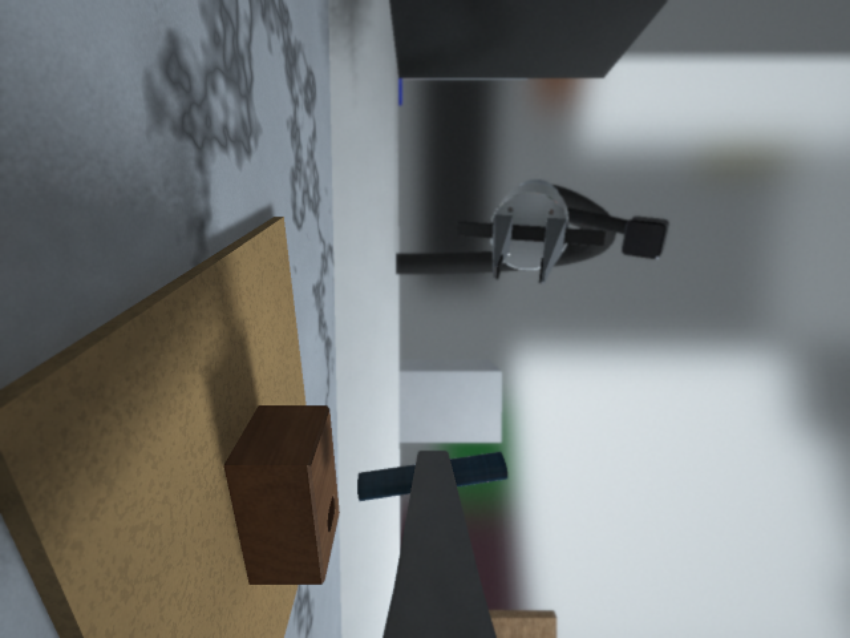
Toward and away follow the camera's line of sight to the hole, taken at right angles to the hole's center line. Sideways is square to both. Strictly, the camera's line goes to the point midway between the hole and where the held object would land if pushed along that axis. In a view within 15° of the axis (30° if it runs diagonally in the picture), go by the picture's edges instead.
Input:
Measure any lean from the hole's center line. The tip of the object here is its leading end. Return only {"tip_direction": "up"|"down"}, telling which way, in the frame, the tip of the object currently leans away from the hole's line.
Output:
{"tip_direction": "down"}
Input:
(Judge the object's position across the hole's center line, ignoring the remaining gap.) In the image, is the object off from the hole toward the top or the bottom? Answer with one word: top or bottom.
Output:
top
